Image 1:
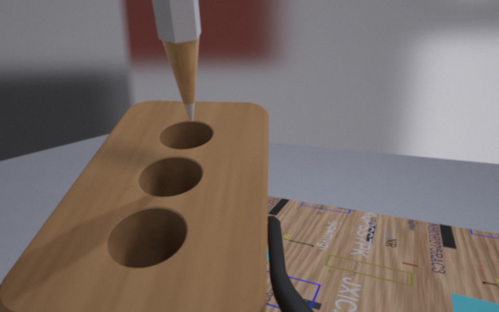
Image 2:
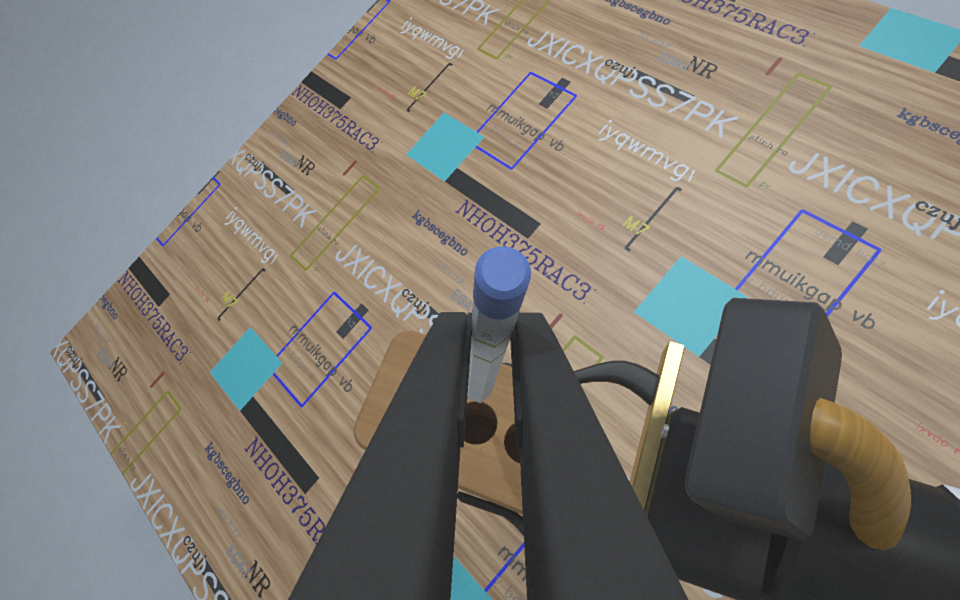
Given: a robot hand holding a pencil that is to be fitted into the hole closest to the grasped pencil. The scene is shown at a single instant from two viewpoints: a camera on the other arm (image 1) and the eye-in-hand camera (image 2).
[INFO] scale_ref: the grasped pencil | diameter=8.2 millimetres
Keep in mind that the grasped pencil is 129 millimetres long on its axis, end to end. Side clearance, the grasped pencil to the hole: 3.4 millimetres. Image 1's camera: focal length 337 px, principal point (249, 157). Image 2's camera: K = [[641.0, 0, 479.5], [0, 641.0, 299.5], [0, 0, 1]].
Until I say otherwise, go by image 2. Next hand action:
Tilt the pencil's tail end 3 degrees to the left, pivoting on its leading end. Shift the pencil 6.4 mm toward the bottom of the picture. Then push it straight in.

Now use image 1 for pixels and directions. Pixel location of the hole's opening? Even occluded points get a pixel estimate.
(170, 174)

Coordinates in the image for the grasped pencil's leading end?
(191, 120)

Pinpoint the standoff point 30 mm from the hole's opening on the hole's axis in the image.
(147, 49)

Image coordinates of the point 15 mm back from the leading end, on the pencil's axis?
(182, 53)

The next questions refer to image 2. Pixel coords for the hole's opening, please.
(476, 422)

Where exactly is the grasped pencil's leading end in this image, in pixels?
(476, 398)

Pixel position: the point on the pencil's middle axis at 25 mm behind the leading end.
(479, 386)

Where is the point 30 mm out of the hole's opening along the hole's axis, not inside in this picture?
(474, 411)

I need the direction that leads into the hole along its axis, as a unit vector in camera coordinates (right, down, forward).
[0.01, 0.30, 0.95]

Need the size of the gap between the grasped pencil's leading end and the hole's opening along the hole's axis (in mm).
13.9 mm

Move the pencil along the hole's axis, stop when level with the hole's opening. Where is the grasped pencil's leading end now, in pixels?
(477, 404)

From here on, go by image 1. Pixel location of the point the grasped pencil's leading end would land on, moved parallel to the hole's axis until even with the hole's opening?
(197, 170)
